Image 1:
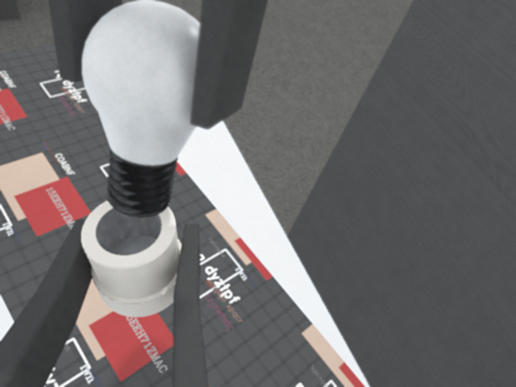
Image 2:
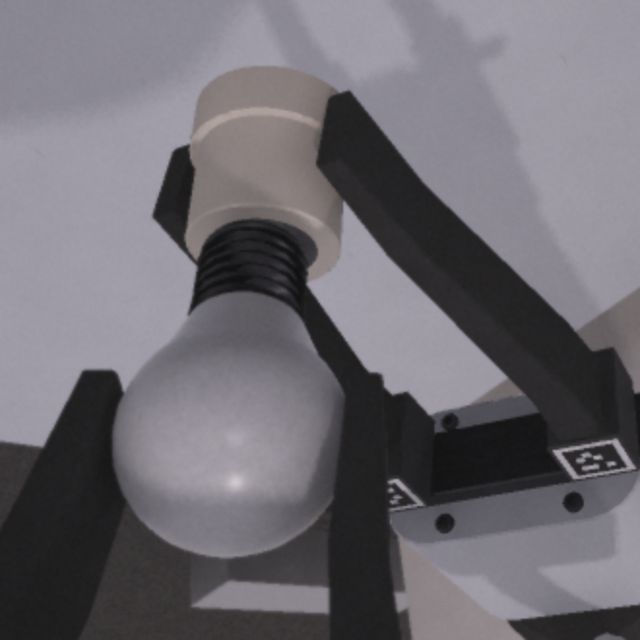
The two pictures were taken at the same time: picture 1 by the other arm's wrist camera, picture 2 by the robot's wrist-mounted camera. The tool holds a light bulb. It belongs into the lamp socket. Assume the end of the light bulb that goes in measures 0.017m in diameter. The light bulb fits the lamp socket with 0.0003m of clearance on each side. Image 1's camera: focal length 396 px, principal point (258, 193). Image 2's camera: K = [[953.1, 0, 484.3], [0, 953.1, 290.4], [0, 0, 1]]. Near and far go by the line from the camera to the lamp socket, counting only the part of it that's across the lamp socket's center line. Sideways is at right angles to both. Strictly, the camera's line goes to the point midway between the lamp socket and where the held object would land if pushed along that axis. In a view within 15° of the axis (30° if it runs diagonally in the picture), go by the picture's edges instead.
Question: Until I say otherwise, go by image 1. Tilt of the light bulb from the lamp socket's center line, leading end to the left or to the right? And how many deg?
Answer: left, 15°

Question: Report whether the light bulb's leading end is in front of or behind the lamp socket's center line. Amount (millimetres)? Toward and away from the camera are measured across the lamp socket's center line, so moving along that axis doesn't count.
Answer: behind, 4.2 mm

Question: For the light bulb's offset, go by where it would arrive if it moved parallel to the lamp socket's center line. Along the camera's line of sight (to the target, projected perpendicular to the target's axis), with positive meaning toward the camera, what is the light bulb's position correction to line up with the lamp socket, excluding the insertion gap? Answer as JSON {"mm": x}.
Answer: {"mm": 4.2}

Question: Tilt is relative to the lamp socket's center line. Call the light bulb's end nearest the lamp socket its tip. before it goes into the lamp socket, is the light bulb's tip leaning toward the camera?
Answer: yes

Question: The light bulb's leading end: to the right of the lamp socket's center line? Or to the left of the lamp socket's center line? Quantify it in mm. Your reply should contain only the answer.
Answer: right, 4.4 mm

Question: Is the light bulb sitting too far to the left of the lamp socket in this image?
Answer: No
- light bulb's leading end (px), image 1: (139, 198)
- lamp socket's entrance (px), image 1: (129, 227)
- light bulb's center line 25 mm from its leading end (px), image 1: (149, 117)
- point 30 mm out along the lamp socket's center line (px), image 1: (105, 148)
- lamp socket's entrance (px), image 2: (264, 249)
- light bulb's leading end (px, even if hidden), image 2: (254, 260)
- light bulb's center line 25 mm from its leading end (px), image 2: (241, 377)
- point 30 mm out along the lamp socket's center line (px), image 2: (246, 418)
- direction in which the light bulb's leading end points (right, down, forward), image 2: [-0.11, -0.66, 0.74]
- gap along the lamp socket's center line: 6.0 mm
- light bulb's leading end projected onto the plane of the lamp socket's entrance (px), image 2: (257, 228)
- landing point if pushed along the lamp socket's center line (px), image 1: (142, 212)
